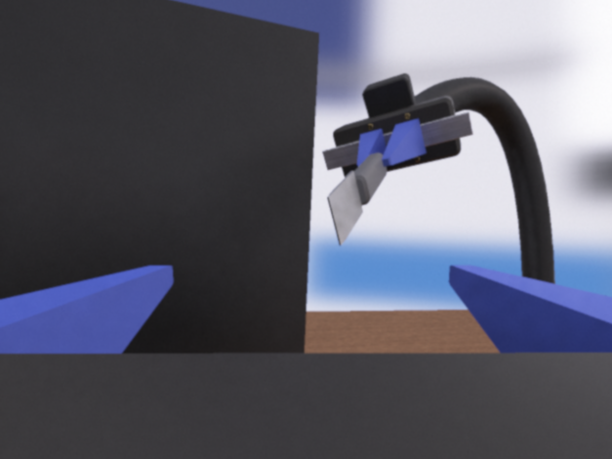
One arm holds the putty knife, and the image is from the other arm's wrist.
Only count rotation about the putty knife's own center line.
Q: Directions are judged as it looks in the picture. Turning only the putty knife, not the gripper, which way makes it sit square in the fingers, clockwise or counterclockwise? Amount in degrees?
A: Counterclockwise, 2 deg
